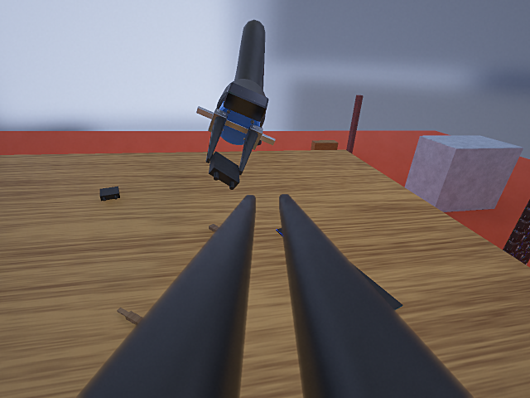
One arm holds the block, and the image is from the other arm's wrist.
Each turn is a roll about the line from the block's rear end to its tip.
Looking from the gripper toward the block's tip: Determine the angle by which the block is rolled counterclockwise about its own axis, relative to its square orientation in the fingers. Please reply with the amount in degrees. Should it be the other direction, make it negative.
16
